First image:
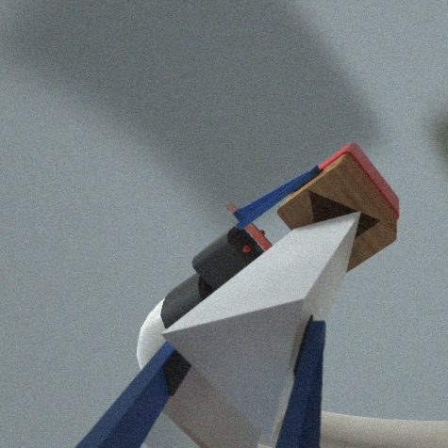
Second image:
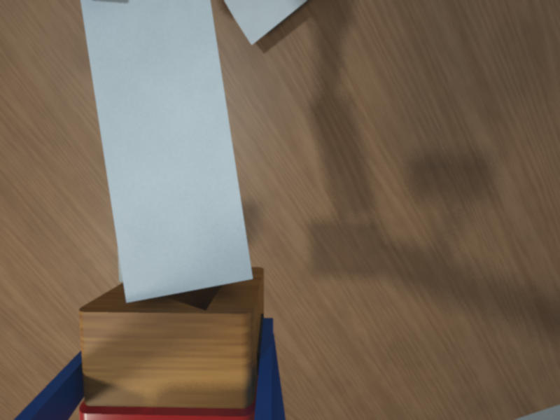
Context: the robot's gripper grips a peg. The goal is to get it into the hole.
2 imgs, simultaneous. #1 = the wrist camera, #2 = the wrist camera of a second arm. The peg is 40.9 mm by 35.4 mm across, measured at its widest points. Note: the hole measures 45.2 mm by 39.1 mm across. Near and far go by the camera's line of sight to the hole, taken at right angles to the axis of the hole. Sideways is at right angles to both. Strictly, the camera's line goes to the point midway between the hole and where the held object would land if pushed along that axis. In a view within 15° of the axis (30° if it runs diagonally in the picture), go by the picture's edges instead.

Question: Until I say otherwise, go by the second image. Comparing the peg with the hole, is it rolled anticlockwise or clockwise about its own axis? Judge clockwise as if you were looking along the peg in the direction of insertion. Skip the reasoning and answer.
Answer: anticlockwise
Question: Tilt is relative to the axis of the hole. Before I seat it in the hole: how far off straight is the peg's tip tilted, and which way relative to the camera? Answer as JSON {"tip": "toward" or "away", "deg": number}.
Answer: {"tip": "toward", "deg": 7}
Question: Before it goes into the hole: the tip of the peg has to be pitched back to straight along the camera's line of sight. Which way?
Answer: Away from the lens
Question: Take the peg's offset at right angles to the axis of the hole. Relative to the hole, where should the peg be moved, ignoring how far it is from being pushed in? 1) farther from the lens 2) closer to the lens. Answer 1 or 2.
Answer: 1
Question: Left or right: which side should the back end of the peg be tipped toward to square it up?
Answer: Right
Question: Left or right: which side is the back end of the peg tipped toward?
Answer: Left
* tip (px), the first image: (333, 239)
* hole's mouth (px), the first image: (337, 224)
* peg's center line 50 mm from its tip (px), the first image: (310, 270)
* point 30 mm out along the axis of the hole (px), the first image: (327, 248)
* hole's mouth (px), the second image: (189, 284)
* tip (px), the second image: (197, 281)
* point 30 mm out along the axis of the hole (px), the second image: (188, 209)
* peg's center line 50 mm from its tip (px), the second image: (177, 150)
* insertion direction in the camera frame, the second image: [0.00, 1.00, 0.08]
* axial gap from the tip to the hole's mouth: 3.3 mm
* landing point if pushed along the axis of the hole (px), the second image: (197, 290)
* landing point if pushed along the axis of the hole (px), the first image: (334, 236)
